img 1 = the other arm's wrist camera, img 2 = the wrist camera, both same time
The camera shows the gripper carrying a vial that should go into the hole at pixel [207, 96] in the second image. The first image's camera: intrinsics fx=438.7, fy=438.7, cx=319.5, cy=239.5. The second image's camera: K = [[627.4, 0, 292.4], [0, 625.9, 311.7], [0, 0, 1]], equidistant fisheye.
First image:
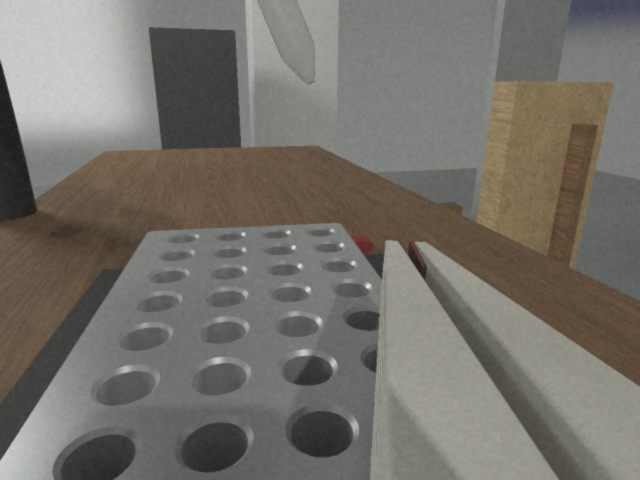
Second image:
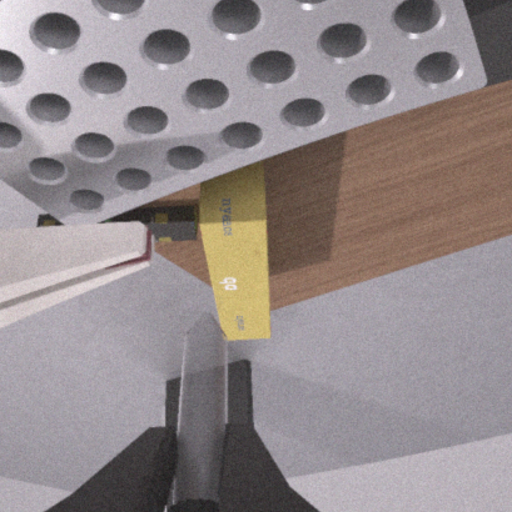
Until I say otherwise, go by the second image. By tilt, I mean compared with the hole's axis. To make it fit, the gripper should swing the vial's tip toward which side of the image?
Left
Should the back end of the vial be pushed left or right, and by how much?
Right, 2°
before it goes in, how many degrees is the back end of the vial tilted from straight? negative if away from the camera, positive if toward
+25°
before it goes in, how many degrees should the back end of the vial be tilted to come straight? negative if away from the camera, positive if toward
-25°
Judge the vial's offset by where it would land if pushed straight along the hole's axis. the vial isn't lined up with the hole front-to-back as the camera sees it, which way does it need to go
forward, toward the camera
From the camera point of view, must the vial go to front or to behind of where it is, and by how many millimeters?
To front, 9.7 mm
